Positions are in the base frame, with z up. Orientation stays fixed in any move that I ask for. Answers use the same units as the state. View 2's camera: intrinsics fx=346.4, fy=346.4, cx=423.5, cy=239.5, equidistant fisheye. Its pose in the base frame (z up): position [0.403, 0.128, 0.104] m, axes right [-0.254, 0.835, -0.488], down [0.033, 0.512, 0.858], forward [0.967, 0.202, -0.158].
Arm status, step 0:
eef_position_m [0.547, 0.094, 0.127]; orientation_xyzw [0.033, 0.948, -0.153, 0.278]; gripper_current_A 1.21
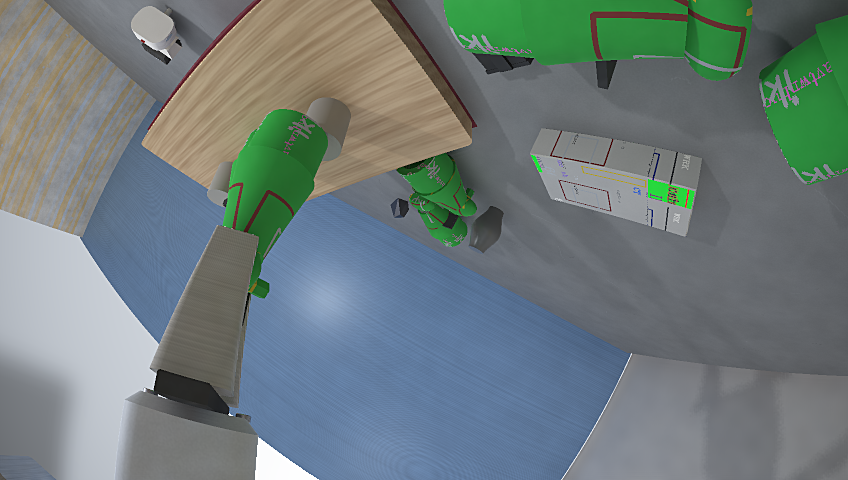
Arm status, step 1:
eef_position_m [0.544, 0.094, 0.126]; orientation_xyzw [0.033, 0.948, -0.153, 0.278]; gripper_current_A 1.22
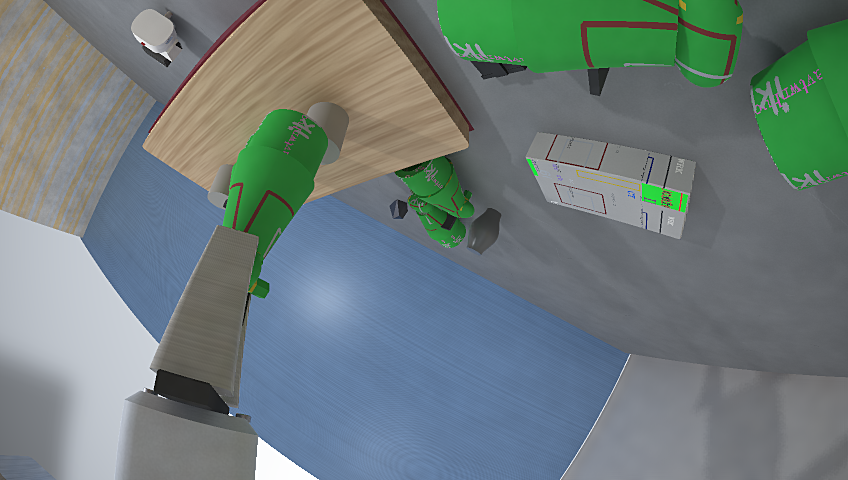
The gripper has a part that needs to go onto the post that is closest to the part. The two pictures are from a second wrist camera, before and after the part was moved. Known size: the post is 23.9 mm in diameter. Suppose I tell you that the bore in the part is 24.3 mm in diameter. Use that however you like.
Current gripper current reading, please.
1.22 A
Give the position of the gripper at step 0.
[0.547, 0.094, 0.127]
